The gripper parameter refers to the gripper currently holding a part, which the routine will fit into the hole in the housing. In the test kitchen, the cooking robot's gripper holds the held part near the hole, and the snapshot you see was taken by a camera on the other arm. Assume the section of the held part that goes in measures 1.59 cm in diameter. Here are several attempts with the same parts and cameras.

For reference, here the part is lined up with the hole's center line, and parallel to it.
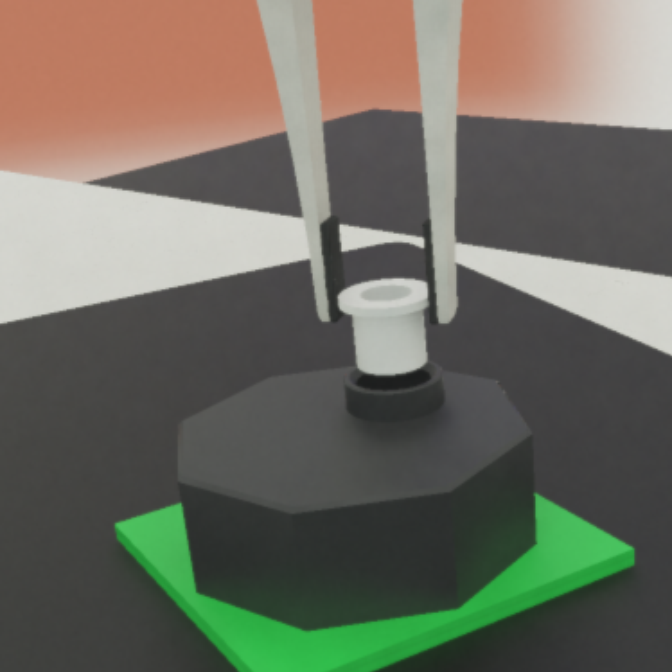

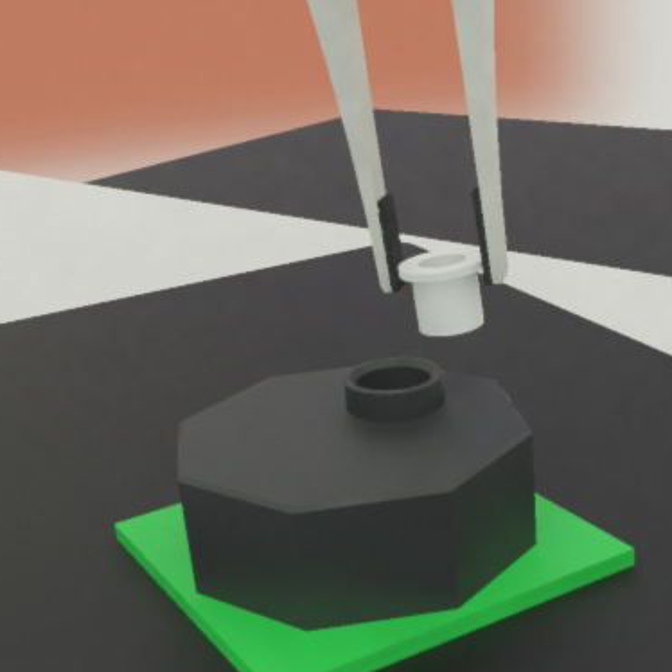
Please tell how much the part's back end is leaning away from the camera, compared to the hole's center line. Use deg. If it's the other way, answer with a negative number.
2
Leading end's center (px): [451, 325]
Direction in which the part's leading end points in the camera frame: [0.16, 0.91, 0.37]
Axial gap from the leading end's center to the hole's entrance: 2.0 mm

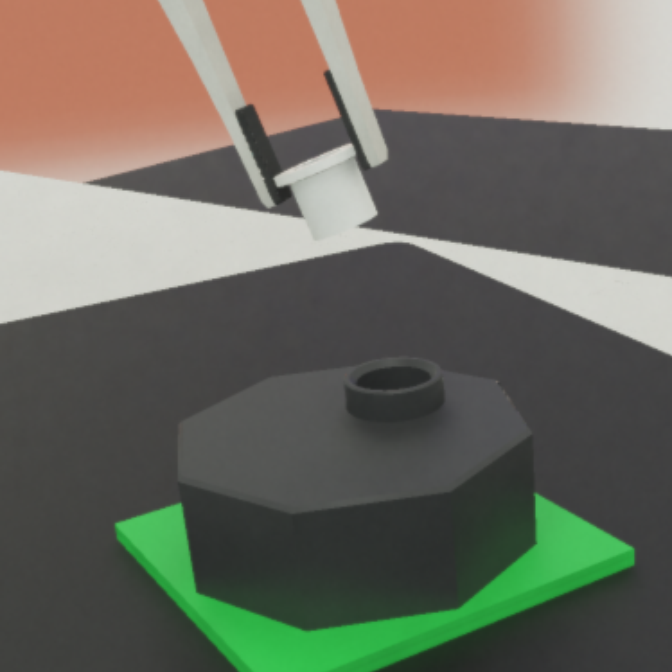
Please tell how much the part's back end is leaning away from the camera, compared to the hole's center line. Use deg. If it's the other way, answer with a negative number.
7
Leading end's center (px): [345, 226]
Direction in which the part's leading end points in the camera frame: [0.38, 0.88, 0.27]
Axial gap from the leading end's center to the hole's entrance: 31.1 mm

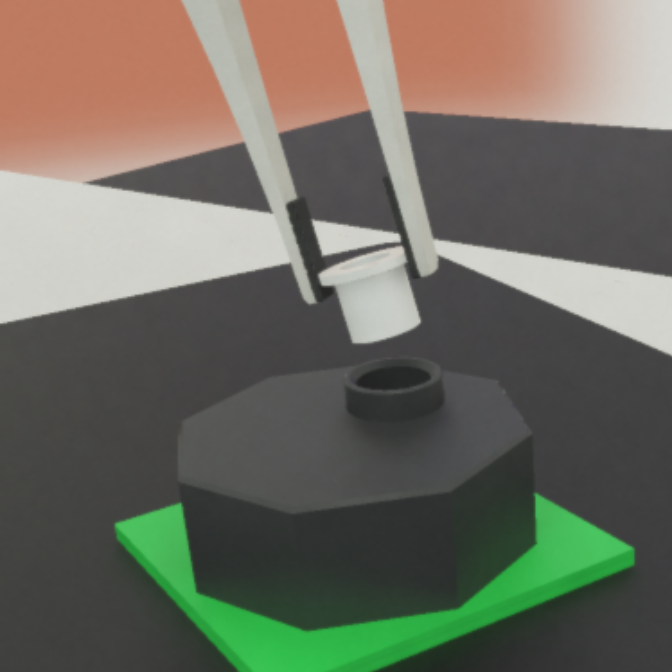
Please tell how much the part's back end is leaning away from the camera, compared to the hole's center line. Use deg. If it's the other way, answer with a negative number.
8
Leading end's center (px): [386, 331]
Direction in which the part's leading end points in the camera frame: [0.29, 0.92, 0.26]
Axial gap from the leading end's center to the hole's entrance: 11.0 mm

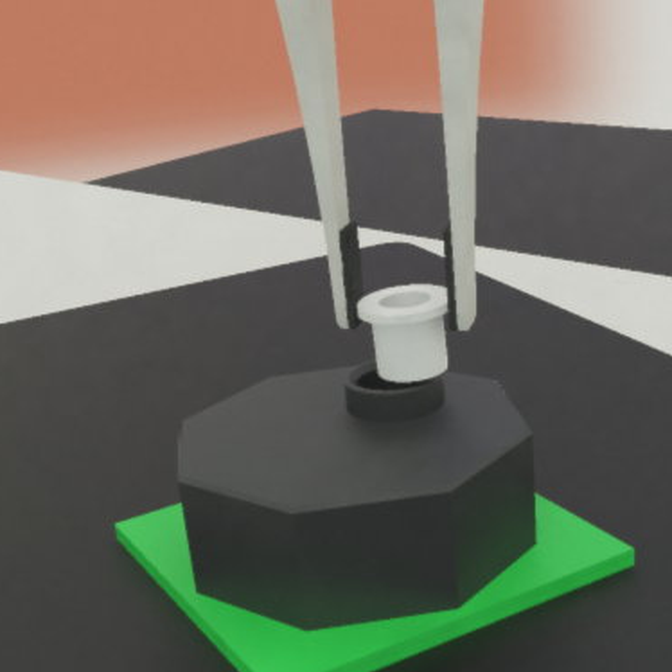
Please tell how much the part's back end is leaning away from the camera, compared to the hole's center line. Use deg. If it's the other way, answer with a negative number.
0
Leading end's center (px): [413, 368]
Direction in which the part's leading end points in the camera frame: [0.12, 0.91, 0.40]
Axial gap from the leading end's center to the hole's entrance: 1.4 mm

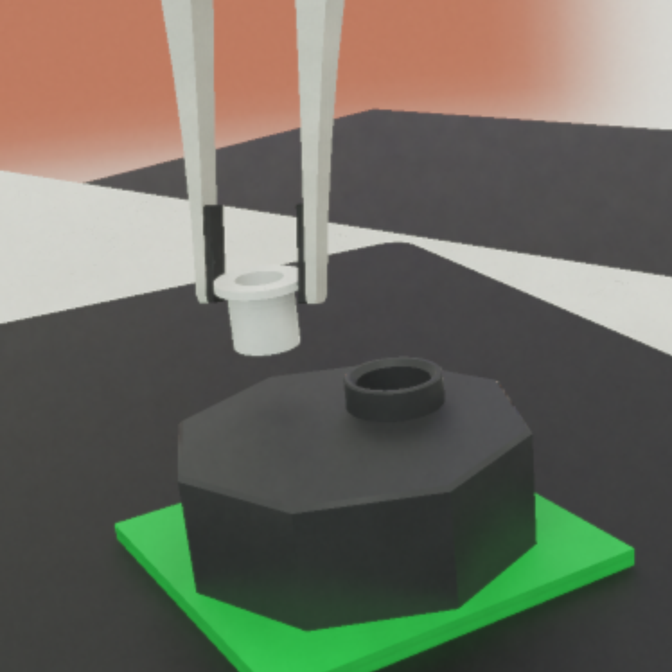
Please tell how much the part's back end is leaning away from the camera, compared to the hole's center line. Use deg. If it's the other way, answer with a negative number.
0
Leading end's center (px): [267, 343]
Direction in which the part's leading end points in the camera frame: [0.09, 0.91, 0.40]
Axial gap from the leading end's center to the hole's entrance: 4.0 mm

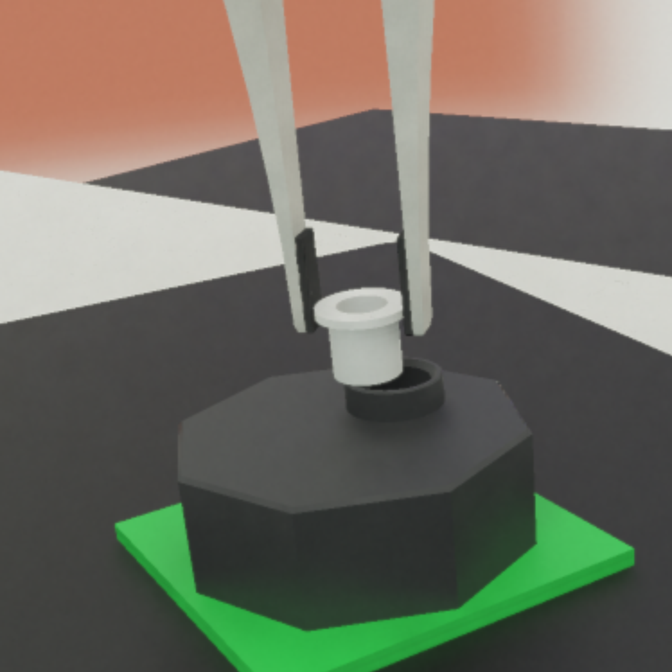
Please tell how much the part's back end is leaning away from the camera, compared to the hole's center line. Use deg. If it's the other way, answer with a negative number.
-2
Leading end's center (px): [368, 371]
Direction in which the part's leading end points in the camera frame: [0.09, 0.90, 0.43]
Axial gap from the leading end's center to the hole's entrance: 0.4 mm

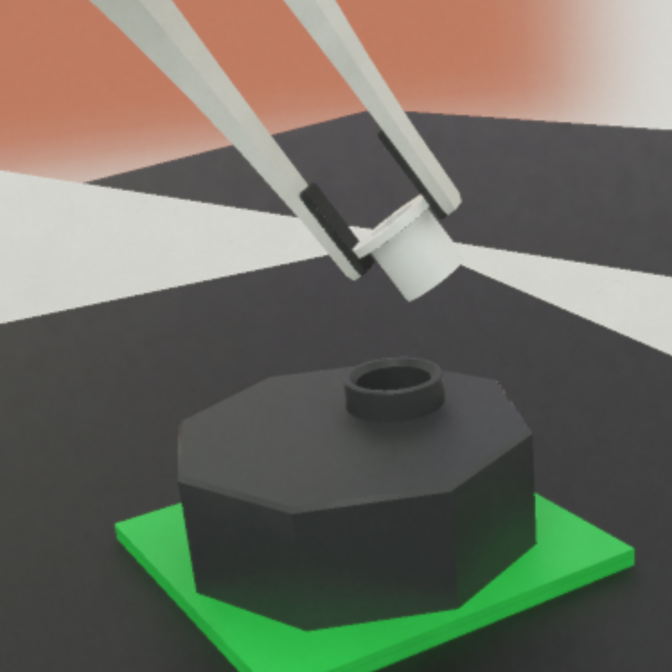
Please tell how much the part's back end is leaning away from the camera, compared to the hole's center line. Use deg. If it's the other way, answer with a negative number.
8
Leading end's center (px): [435, 278]
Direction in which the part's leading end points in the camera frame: [0.61, 0.76, 0.21]
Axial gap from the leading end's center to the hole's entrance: 20.5 mm
